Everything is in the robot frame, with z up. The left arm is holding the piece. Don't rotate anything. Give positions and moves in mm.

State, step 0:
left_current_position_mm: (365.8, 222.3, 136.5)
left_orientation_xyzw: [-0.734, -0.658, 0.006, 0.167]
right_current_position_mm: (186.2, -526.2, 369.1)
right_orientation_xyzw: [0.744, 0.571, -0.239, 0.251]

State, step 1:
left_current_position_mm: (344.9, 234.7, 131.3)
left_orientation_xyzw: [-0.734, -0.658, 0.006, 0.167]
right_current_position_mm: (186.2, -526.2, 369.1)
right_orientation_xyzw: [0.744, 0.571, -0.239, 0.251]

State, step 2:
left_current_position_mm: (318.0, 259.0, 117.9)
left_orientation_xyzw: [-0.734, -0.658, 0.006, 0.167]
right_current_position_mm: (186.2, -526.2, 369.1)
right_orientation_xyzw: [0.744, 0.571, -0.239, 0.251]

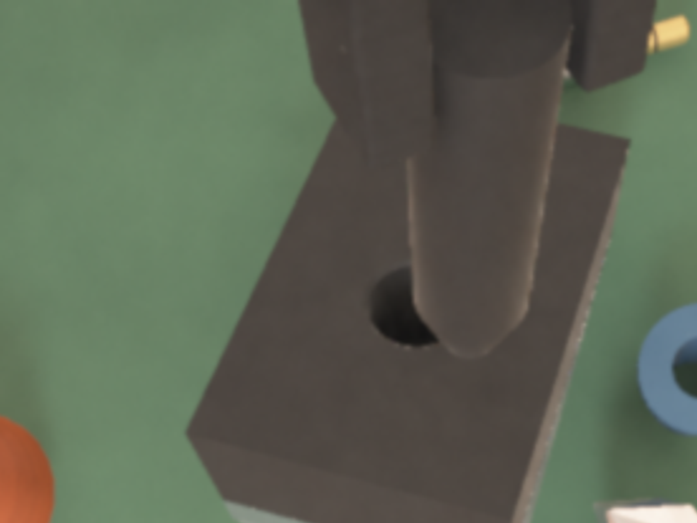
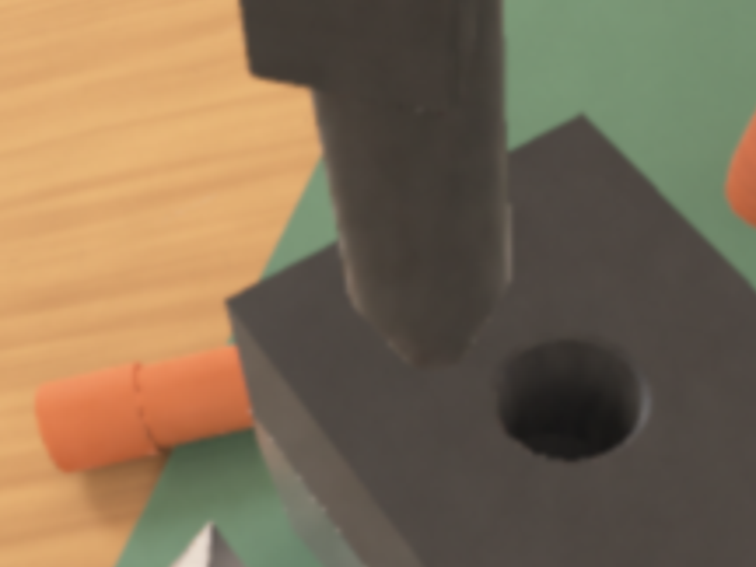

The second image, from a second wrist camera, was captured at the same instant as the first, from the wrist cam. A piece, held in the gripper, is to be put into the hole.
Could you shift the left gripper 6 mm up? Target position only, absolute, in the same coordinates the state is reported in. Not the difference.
(318.0, 259.0, 123.9)
